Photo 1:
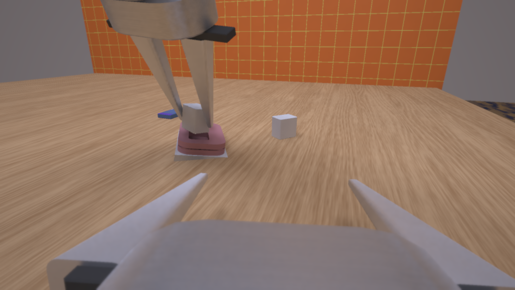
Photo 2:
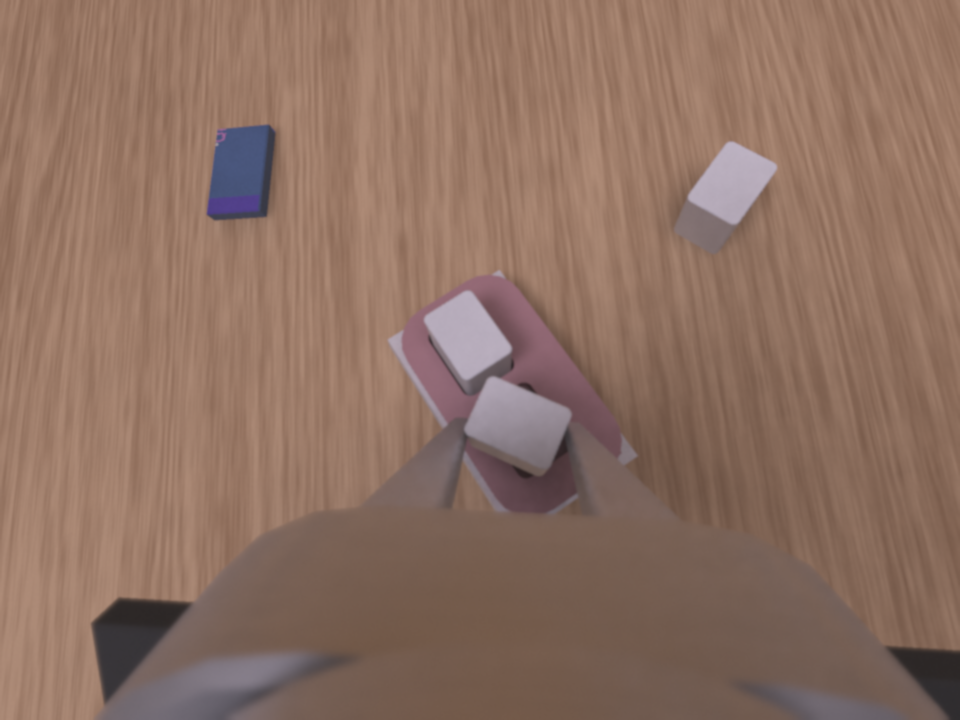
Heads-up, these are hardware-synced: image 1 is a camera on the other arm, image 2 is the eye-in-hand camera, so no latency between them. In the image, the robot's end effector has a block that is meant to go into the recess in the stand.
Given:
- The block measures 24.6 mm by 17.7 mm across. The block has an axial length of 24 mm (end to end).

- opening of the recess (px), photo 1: (198, 135)
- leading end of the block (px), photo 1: (195, 129)
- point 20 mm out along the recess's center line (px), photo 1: (200, 115)
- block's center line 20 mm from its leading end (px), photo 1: (196, 109)
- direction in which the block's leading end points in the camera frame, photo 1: [-0.14, 0.94, 0.31]
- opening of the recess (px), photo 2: (524, 429)
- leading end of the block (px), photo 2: (516, 434)
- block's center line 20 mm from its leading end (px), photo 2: (517, 423)
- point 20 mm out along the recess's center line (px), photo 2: (527, 417)
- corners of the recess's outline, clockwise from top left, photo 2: (476, 411), (526, 378), (575, 447), (523, 482)
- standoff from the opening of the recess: 5.9 mm
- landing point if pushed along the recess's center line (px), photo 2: (515, 437)
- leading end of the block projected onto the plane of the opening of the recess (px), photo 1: (194, 135)
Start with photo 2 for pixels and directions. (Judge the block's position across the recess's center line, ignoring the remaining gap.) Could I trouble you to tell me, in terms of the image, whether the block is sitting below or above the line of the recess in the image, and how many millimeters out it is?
Below, 2.6 mm
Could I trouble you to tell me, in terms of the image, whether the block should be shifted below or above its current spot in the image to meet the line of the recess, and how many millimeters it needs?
Above, 2.6 mm
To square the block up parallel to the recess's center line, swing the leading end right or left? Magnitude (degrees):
0°
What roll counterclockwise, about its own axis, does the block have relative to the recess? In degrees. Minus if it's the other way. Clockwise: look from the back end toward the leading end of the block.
32
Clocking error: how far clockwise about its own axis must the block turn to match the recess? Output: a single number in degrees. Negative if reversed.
32
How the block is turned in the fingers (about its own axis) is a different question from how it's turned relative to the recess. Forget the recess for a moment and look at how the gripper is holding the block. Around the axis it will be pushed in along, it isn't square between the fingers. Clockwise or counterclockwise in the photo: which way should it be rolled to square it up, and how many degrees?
counterclockwise, 22 degrees
